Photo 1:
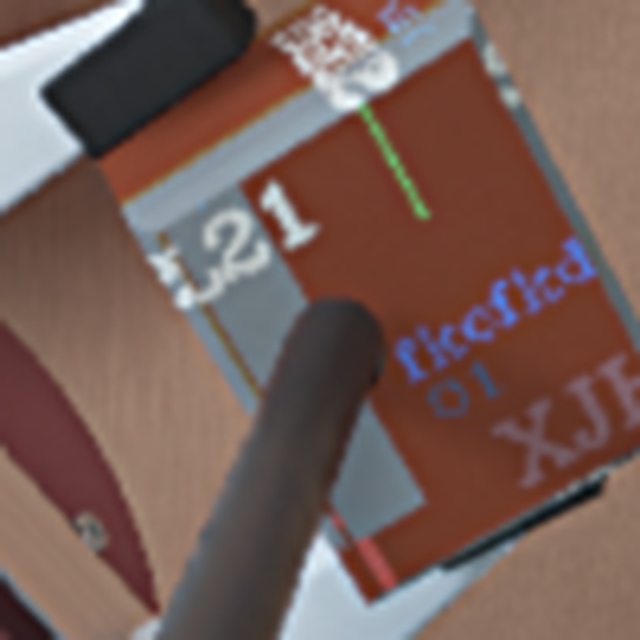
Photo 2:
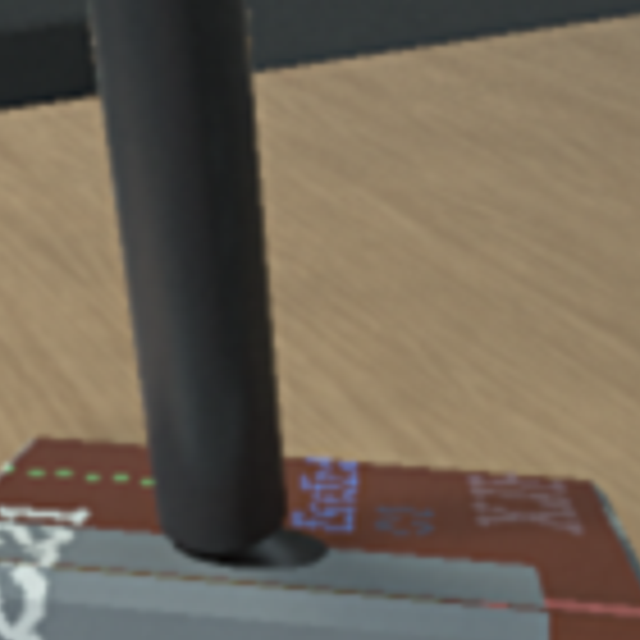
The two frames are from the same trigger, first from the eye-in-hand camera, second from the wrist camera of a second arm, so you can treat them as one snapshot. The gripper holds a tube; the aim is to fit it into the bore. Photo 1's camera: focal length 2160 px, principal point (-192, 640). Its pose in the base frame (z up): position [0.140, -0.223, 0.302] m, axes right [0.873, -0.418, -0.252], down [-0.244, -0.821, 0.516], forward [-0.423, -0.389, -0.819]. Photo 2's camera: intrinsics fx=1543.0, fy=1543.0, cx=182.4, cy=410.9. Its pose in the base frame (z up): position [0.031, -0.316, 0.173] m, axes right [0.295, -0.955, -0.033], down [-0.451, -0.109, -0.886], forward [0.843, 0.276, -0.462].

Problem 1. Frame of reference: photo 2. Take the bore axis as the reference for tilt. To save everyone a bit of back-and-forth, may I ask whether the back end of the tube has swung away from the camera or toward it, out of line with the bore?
Toward

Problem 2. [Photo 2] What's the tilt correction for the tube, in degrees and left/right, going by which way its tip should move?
7° left

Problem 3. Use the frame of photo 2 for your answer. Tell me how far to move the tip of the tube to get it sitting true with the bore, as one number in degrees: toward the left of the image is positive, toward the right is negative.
7°
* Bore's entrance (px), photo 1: (332, 357)
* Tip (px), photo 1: (336, 339)
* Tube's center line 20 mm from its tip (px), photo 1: (297, 437)
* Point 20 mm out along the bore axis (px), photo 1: (385, 436)
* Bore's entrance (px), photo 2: (250, 544)
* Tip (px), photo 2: (222, 512)
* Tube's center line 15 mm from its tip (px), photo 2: (198, 292)
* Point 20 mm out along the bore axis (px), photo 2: (270, 209)
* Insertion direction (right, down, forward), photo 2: [-0.05, 0.97, 0.22]
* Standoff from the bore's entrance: 1.6 mm
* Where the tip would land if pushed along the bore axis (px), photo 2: (221, 537)
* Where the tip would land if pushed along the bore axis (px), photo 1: (332, 333)

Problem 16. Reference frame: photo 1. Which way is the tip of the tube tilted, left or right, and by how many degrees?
Right, 20 degrees

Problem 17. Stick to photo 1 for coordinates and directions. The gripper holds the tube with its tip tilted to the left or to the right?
The tip is tilted to the right.
